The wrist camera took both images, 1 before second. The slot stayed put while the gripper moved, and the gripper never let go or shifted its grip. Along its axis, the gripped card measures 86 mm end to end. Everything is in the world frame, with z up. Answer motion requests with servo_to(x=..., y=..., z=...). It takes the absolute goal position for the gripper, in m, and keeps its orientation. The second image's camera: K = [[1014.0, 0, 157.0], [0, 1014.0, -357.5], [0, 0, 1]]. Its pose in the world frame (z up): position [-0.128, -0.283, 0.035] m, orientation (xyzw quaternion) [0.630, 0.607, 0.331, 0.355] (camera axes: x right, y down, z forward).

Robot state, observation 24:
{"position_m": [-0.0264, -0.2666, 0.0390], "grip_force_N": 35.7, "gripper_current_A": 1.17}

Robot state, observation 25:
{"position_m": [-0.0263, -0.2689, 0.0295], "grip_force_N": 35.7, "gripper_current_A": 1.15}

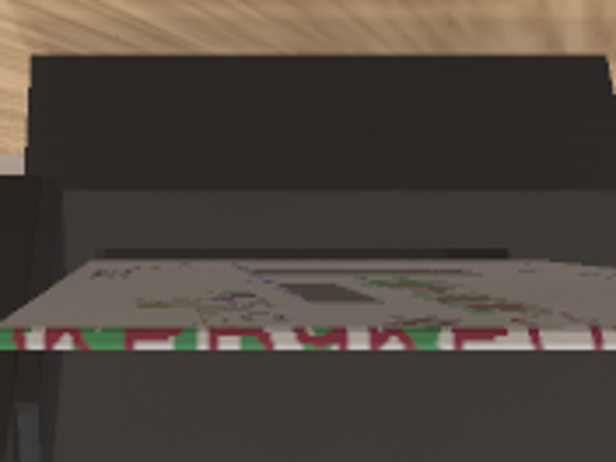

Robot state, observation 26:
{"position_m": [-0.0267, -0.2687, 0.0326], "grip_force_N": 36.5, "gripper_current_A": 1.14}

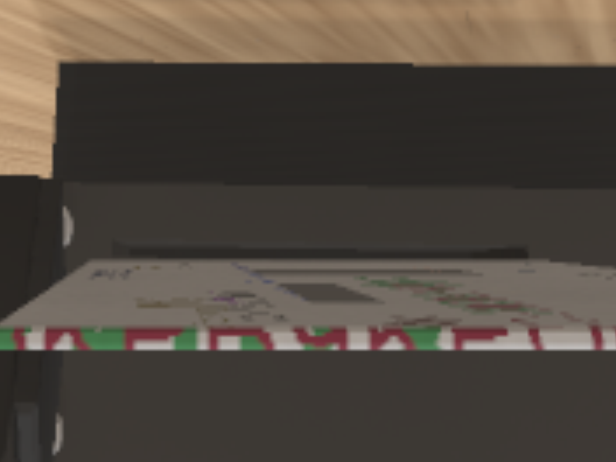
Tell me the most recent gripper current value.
1.14 A

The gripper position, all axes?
[-0.0267, -0.2687, 0.0326]

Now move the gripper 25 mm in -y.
servo_to(x=-0.0267, y=-0.2937, z=0.0326)
